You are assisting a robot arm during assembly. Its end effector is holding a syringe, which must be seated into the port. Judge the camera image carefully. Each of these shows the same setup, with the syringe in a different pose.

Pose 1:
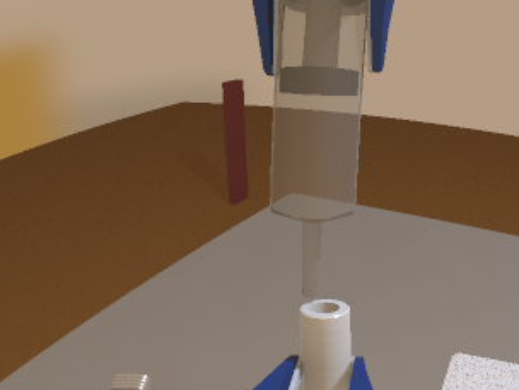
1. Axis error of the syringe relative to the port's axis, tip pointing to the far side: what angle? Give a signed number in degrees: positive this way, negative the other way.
0.5

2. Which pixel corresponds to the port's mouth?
(324, 307)

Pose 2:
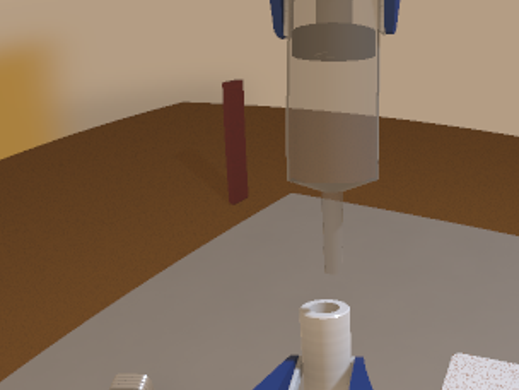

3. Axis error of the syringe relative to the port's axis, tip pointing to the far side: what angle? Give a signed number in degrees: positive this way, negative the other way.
-1.7

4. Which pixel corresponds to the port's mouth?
(324, 307)

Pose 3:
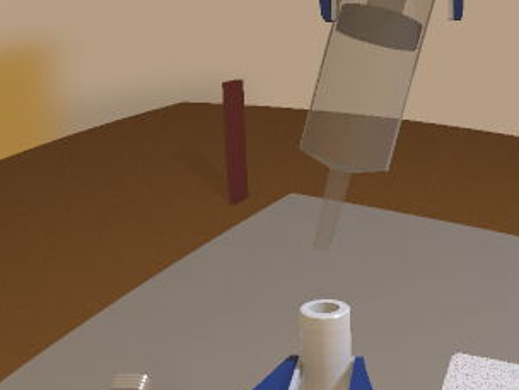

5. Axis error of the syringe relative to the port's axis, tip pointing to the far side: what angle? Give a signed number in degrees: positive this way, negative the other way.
2.3

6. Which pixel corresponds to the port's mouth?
(324, 307)

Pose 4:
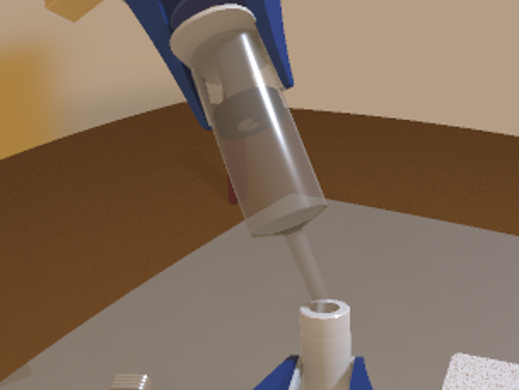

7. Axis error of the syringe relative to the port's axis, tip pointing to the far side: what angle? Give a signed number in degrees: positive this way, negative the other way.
-19.7

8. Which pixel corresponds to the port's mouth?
(324, 307)

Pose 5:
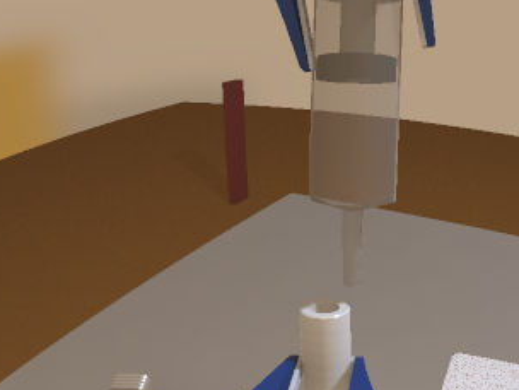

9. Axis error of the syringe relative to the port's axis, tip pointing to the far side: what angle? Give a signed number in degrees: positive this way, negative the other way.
0.5

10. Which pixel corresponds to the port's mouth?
(324, 307)

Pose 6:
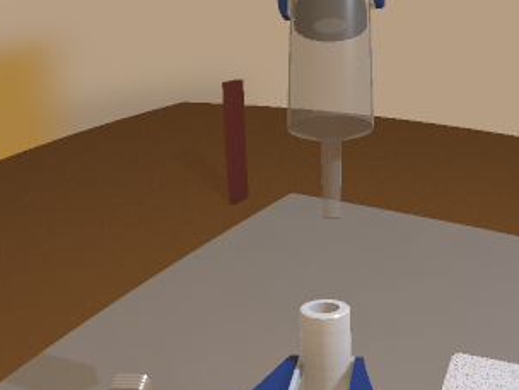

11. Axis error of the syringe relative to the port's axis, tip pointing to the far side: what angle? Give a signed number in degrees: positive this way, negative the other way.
-17.5

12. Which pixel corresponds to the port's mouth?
(324, 307)

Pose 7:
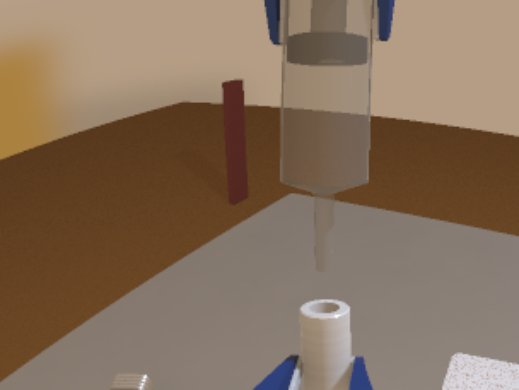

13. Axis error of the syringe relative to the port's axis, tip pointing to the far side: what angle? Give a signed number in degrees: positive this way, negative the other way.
0.0

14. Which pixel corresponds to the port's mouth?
(324, 307)

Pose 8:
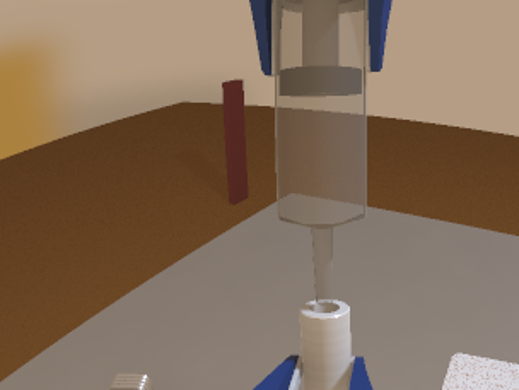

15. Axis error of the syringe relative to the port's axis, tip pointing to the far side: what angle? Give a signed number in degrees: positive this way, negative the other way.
0.0

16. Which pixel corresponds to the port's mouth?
(324, 307)
